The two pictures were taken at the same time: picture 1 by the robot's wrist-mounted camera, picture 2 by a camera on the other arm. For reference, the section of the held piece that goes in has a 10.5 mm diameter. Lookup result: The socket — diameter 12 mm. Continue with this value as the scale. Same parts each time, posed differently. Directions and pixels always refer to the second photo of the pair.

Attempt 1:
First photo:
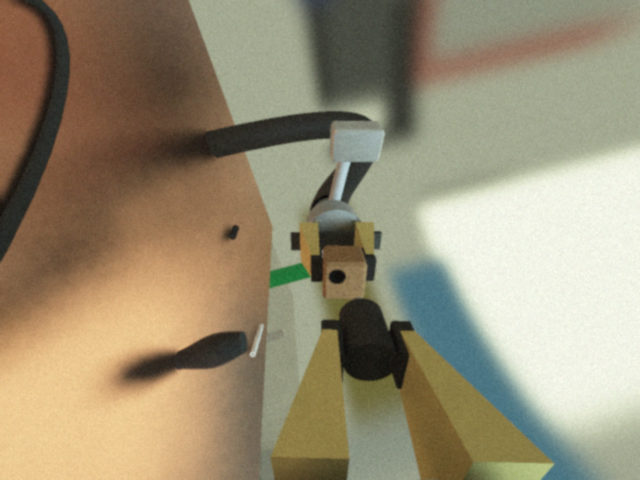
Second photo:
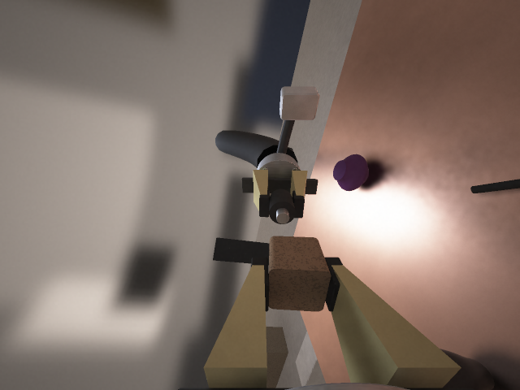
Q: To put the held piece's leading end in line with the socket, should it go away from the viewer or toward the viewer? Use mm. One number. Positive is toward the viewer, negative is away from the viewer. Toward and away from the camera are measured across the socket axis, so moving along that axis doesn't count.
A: -4

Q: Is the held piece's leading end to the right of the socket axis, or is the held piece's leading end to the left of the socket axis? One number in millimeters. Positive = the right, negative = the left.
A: -9

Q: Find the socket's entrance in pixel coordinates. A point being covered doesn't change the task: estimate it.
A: [300, 247]

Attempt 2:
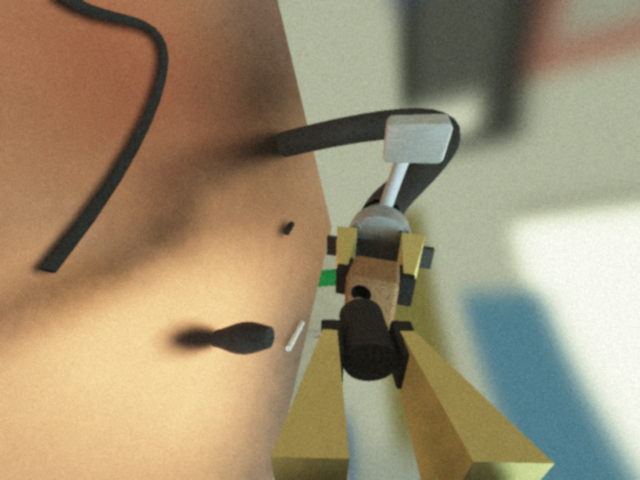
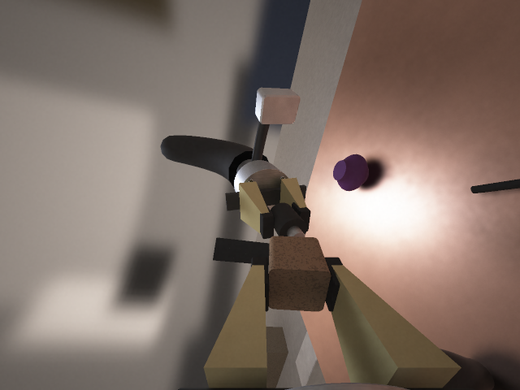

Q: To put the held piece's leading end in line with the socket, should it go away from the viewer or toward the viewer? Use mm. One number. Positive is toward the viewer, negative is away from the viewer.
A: 0

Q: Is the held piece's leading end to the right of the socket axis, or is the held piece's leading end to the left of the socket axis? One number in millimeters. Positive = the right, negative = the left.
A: 0

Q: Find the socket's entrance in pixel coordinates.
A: [300, 247]

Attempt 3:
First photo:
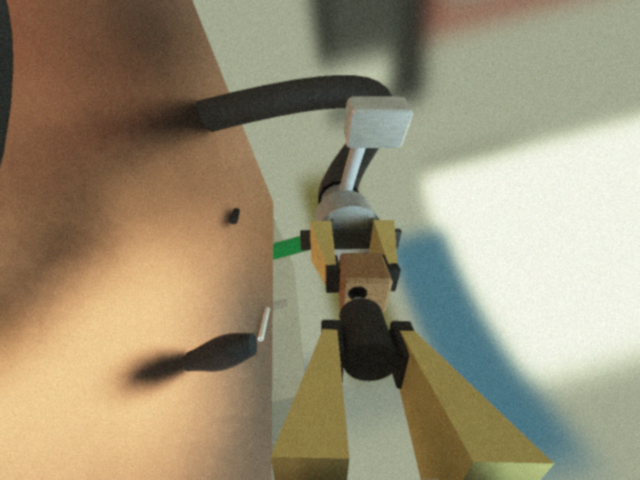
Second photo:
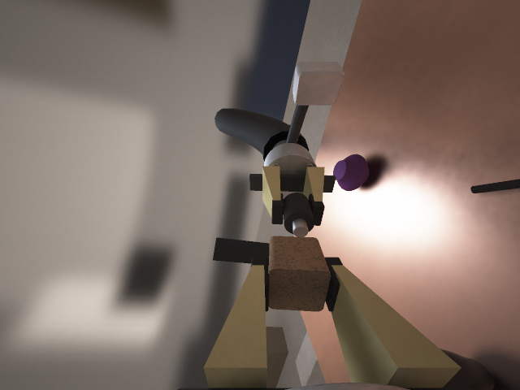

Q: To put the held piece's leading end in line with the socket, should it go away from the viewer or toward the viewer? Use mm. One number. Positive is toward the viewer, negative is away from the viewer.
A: -3

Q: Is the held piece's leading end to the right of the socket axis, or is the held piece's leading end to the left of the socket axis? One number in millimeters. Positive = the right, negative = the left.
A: 2

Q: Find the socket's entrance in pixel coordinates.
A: [300, 247]

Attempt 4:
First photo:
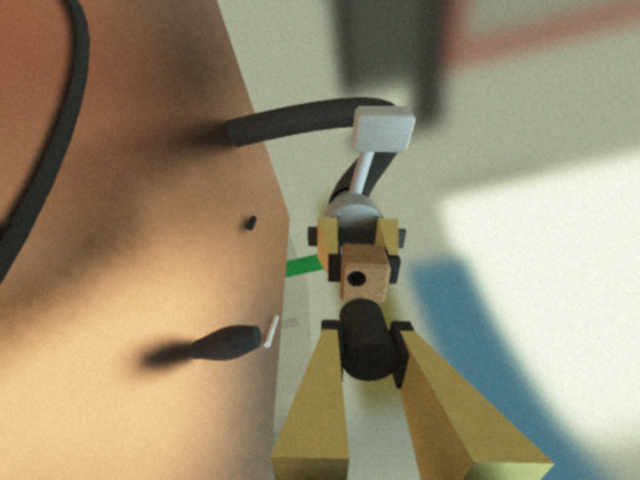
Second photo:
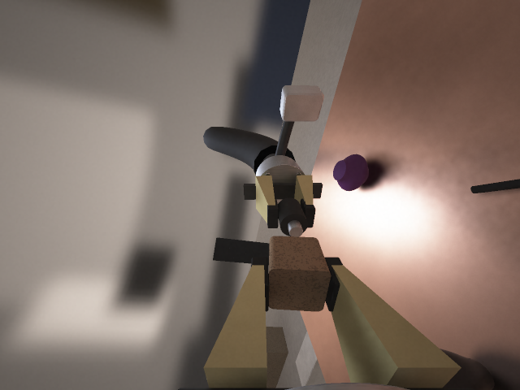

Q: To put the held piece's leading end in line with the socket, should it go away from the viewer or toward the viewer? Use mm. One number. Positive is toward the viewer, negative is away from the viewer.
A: 3

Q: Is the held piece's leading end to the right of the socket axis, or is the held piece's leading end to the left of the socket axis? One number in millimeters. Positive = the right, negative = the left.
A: -1

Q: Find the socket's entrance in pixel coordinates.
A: [300, 247]

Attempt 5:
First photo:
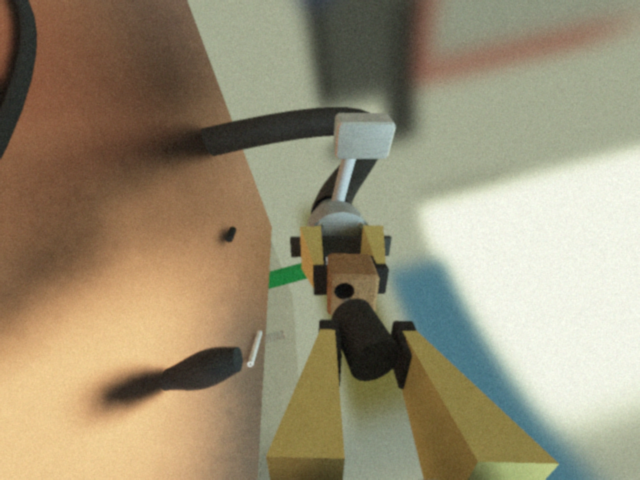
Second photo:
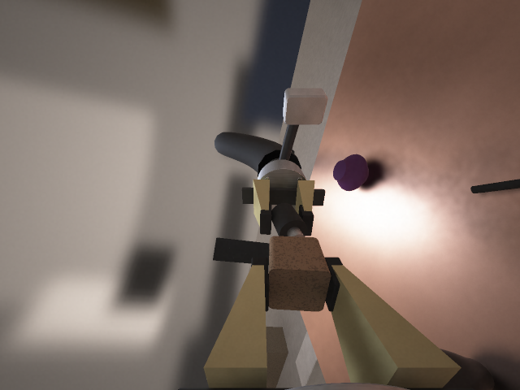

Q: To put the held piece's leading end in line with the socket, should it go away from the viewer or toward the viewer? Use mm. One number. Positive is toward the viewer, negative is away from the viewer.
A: 2

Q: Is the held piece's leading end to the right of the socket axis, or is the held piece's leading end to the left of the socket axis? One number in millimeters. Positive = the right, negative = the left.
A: -1

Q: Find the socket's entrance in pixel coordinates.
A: [300, 247]
